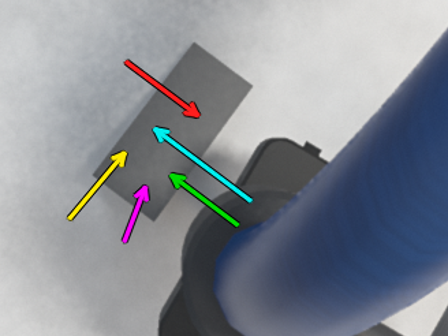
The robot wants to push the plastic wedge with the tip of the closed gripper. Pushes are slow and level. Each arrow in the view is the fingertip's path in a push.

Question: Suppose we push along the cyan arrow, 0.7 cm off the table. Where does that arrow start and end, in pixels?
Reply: From (250, 200) to (155, 129)

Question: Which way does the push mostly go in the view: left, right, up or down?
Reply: left

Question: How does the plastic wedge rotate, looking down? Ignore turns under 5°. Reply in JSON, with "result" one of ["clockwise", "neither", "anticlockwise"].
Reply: {"result": "anticlockwise"}
